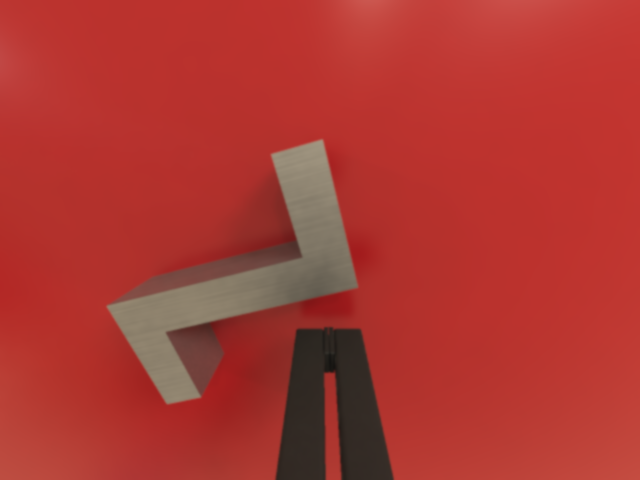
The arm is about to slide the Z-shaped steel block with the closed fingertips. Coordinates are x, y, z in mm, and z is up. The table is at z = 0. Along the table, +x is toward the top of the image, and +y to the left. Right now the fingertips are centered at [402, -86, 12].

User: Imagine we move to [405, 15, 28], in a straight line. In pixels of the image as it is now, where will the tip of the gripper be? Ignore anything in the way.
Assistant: [97, 356]

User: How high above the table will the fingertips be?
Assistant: 28 mm

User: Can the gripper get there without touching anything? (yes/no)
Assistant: no
